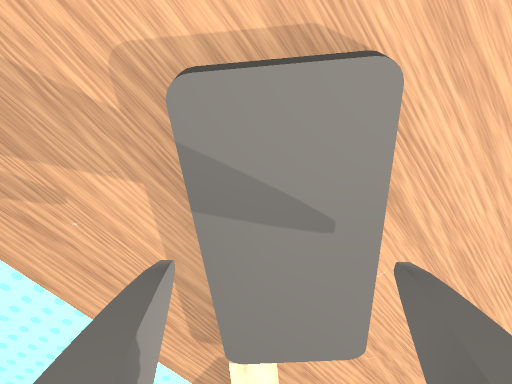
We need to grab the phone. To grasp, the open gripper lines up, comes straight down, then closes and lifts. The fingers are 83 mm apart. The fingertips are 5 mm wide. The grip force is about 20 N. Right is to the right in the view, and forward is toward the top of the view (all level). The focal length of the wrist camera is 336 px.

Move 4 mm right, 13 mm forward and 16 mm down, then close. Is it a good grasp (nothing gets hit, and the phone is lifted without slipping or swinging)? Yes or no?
Yes
